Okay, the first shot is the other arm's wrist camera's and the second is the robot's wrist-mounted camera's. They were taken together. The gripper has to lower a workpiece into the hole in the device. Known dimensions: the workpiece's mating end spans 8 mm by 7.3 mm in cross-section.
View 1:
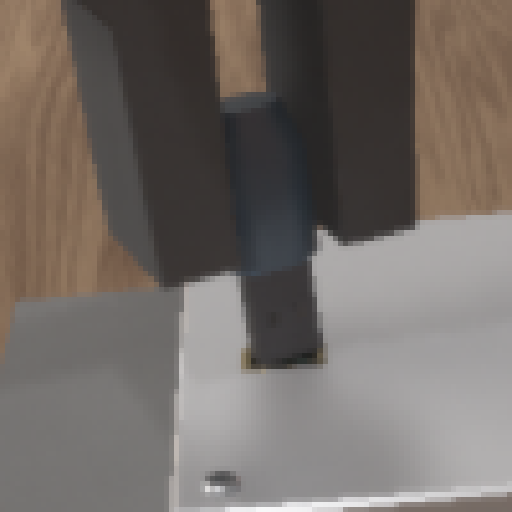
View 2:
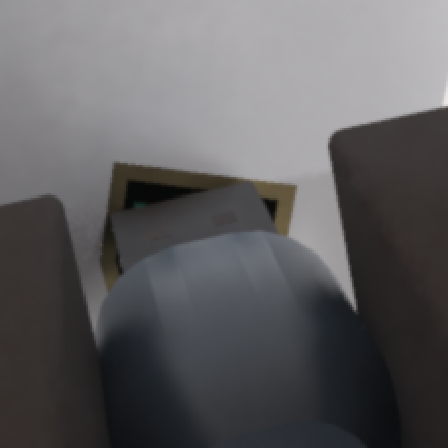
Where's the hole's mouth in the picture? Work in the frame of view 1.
(283, 351)
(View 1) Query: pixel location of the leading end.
(282, 348)
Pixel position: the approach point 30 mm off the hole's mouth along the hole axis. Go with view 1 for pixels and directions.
(258, 118)
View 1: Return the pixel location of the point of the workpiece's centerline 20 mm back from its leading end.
(258, 195)
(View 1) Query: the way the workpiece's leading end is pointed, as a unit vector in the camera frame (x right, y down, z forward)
[0.15, 0.89, 0.43]
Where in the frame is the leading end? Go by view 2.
(192, 257)
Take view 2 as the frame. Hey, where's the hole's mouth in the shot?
(192, 256)
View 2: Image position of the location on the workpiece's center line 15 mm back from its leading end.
(227, 352)
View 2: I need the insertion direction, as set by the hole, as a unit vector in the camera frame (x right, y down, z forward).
[0.00, -0.37, 0.93]
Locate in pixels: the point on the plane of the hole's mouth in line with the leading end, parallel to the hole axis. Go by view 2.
(192, 255)
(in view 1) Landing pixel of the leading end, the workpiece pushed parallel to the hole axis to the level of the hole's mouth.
(283, 351)
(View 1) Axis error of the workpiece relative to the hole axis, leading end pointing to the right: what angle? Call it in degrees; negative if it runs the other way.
2.7
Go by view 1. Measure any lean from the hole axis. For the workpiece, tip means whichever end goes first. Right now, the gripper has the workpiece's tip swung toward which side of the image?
Right
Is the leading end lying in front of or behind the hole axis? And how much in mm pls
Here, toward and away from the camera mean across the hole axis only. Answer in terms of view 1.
0.0 mm
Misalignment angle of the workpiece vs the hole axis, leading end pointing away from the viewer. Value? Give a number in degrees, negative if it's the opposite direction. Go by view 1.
-1.3
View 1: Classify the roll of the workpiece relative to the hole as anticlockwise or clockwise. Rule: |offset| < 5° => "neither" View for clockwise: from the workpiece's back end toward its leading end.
Anticlockwise
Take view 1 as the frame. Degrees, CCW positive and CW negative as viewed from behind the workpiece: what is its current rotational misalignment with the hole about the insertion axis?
20.4°
